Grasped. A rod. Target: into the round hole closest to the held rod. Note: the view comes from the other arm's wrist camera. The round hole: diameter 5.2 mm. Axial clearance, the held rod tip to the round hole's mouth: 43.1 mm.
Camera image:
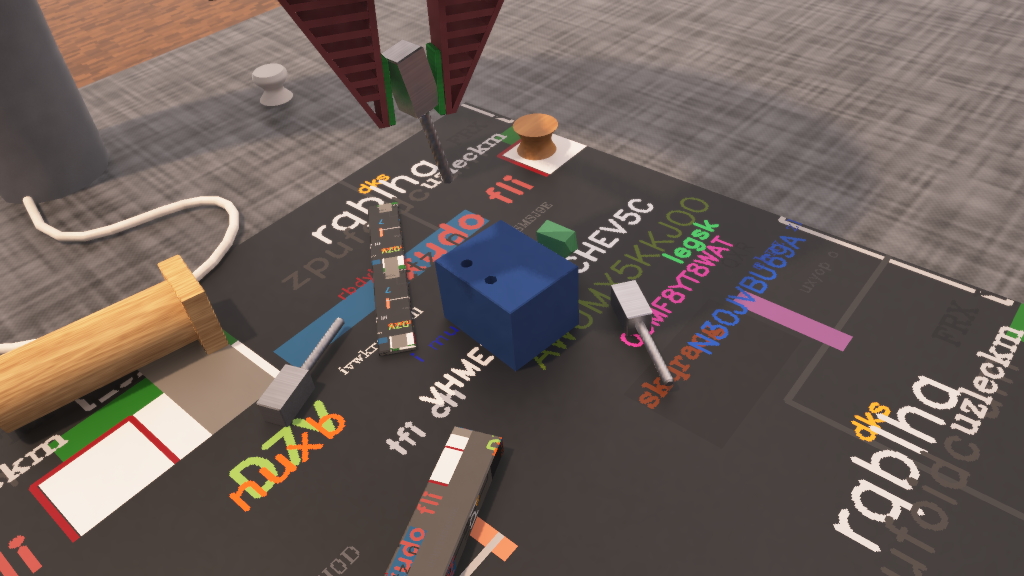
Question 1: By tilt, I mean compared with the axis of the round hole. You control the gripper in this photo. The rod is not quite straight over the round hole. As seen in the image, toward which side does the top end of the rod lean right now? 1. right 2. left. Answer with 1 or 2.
2

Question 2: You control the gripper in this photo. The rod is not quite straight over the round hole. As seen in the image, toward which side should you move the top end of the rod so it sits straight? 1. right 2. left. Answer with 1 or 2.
1

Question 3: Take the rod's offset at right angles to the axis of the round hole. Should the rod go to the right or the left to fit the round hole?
It should go to the right.

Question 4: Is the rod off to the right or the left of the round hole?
It's off to the left.

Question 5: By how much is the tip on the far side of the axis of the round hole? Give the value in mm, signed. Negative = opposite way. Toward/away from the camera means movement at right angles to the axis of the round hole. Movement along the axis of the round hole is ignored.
-0.5

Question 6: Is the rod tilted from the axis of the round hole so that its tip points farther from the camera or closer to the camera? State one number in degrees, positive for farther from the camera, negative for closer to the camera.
3

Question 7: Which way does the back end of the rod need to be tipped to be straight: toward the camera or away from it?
The back end needs to be tipped away from the camera.
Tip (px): (448, 181)
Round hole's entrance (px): (466, 263)
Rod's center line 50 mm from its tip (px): (406, 69)
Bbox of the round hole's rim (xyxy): [460, 259, 472, 267]
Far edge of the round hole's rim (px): (466, 259)
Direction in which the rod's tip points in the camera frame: [0.24, 0.67, 0.70]
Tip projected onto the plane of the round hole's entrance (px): (461, 265)
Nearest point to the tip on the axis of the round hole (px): (454, 179)
